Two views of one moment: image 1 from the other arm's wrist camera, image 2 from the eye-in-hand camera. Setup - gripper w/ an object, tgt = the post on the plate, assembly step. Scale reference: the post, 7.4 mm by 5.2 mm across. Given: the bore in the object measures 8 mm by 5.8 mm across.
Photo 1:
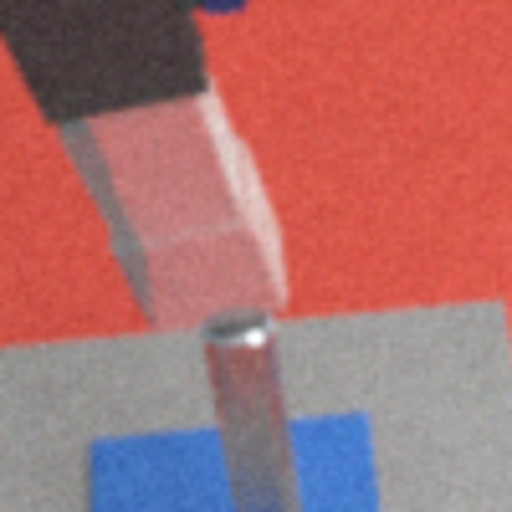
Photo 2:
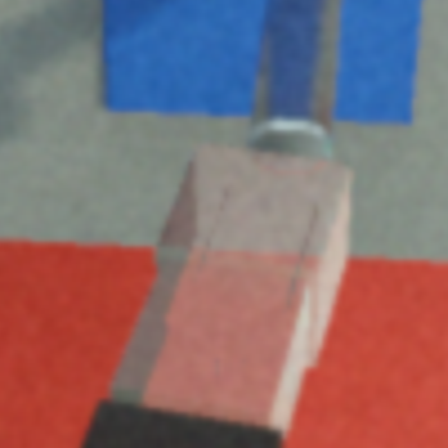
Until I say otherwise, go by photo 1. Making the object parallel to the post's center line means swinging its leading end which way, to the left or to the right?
left
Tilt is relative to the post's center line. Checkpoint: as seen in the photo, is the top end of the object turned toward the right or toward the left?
left
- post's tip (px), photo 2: [289, 150]
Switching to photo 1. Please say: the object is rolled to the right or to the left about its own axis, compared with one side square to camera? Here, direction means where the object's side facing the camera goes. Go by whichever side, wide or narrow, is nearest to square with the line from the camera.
left
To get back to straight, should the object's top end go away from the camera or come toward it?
Away
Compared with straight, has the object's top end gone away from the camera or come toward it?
Toward
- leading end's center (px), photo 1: [217, 281]
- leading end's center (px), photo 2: [272, 202]
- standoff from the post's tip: 6.6 mm
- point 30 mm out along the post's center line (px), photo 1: [195, 82]
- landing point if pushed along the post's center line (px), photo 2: [276, 160]
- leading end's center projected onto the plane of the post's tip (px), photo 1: [226, 330]
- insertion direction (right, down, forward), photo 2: [0.09, -0.69, 0.71]
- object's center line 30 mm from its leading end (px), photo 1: [119, 68]
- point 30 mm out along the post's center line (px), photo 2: [268, 362]
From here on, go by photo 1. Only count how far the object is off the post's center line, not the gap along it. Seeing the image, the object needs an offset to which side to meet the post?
The right
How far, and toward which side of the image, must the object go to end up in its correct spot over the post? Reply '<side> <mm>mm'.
right 1.1mm
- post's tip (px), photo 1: [236, 321]
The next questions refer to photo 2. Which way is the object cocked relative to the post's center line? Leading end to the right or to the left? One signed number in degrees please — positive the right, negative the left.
9
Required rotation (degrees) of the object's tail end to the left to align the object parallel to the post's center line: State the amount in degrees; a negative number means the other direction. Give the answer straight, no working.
-9
